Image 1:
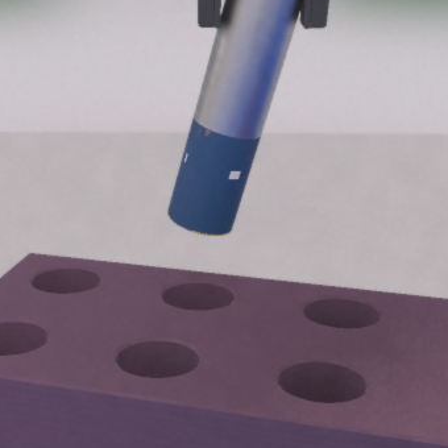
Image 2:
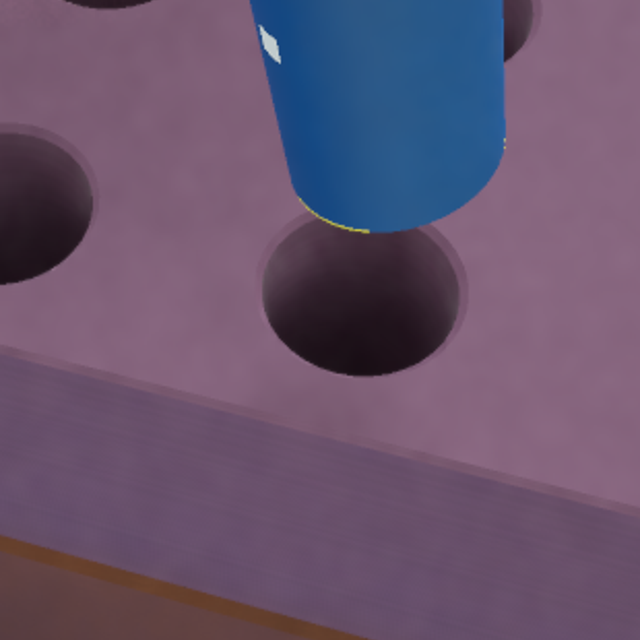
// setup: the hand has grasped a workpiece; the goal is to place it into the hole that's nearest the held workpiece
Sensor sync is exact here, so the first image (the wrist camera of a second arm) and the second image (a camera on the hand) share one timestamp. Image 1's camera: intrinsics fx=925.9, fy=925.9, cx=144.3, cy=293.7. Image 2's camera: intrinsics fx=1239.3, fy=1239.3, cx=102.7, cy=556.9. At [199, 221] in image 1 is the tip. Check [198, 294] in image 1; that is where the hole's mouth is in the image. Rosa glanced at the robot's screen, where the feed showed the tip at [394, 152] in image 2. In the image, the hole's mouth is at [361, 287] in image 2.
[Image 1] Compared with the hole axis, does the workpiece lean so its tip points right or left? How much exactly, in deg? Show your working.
Tip at [199, 221]
50 mm back along its center line: [251, 41]
If it were straight, that would be at [203, 32]
The difference has a component of 48.8 px right
At about 4.02 px/mm, that's 48.8 / 4.02 = 12.1 mm
Its back end leans asin(12.1 / 50) = 14° that way, so its tip points left
Final answer: left, 14°
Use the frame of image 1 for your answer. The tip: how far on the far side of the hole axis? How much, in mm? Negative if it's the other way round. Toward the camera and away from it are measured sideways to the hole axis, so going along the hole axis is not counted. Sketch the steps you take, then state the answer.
Image 1: tip at [199, 221], hole at [198, 294]
Image 2: tip at [394, 152], hole at [361, 287]
Let g be the gap along the axis, d the offset away from image 1's camera, and s the offset to the right in image 1
s ≈ 0.0 mm
In image 1 it looks 19.9 mm out along the axis: 0.92 g + 0.4 d = 19.9
In image 2 it looks 11.7 mm out along the axis: 0.58 g - 0.8 d - 0.16 s = 11.7
Solving: g = 21.3 mm, d = 0.8 mm
Final answer: 0.8
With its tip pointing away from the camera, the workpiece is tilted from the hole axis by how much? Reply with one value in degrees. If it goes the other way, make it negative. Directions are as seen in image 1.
4
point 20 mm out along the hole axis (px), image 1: [199, 227]
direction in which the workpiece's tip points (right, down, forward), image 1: [-0.23, 0.85, 0.46]
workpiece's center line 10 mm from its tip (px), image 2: [383, 62]
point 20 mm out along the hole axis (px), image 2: [392, 155]
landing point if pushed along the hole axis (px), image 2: [361, 294]
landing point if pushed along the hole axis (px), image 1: [198, 293]
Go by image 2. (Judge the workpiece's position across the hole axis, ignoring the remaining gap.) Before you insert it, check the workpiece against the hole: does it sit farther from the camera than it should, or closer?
Closer
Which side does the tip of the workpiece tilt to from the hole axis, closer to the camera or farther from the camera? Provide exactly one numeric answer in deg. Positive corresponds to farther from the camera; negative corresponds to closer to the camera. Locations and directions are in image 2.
-1
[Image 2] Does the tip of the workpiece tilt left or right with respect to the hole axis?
right
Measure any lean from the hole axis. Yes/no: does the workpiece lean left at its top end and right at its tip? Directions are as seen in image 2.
yes
